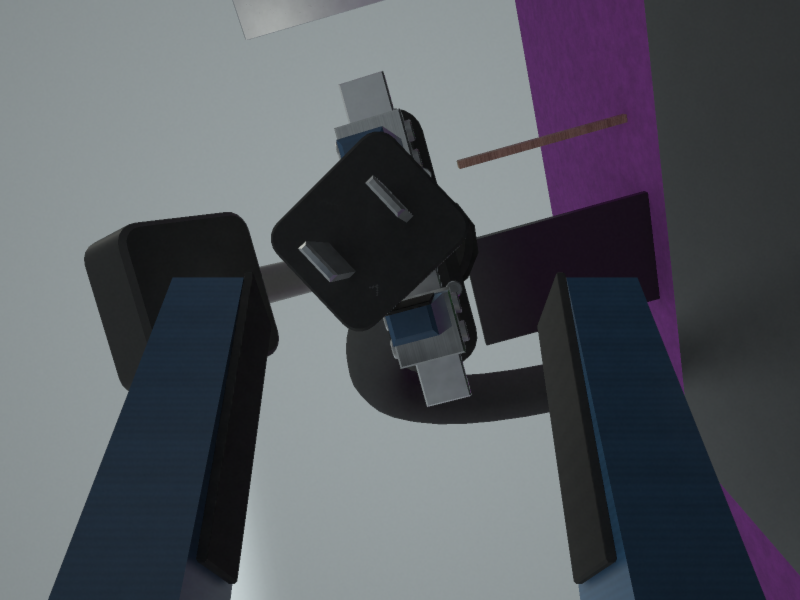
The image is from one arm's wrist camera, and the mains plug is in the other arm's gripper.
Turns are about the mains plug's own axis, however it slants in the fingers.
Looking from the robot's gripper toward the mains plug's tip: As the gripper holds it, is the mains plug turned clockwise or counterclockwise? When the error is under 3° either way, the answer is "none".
Clockwise
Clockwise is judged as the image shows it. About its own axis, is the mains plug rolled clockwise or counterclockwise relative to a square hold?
Counterclockwise
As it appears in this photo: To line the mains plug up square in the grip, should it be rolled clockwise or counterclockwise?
Clockwise
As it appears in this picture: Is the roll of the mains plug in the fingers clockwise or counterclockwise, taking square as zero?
Counterclockwise
